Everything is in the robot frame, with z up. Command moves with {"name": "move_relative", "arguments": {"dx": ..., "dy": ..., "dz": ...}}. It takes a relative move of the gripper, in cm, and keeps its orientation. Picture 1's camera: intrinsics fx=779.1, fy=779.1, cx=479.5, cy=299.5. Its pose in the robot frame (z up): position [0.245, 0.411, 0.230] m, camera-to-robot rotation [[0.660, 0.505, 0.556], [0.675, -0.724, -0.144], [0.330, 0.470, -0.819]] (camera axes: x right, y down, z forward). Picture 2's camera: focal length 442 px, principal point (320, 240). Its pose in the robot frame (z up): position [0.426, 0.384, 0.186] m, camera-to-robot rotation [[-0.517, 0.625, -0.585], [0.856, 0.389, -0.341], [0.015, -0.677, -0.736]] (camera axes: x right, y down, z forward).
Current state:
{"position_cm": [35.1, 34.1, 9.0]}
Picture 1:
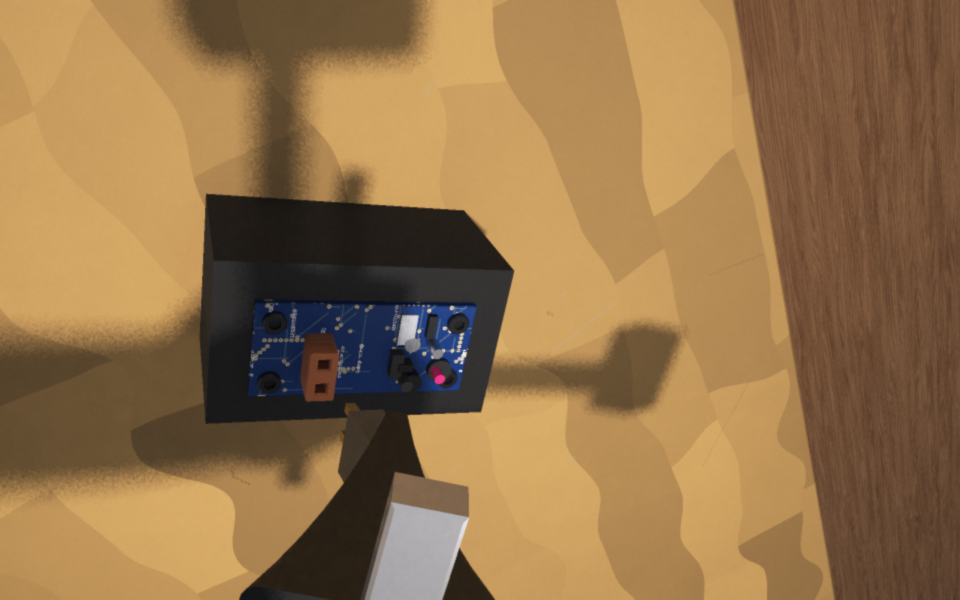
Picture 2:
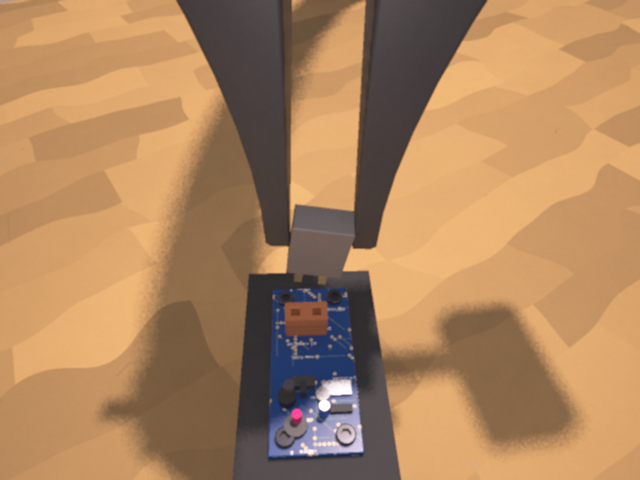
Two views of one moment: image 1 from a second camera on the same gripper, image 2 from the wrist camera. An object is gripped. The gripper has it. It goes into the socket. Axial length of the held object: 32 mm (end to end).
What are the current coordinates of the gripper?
[35.1, 34.1, 9.0]
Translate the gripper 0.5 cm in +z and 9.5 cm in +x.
{"name": "move_relative", "arguments": {"dx": 9.5, "dy": 0.0, "dz": 0.5}}
